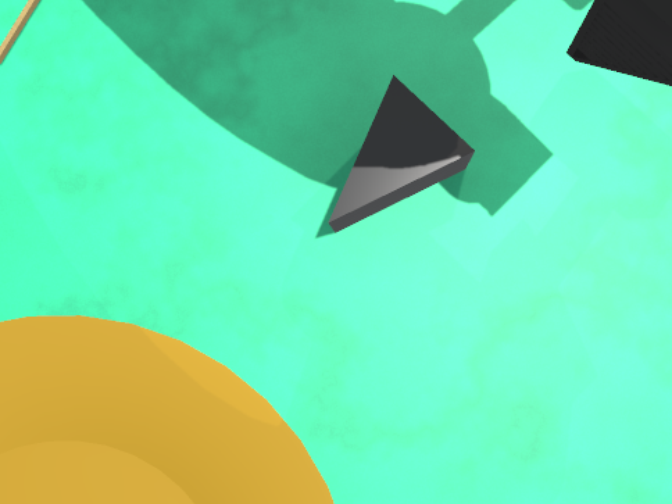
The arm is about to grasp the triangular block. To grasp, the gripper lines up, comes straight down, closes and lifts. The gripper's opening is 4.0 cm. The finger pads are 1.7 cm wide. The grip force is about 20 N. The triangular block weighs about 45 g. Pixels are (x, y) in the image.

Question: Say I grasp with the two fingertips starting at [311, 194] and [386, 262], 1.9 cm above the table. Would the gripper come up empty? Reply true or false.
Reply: false
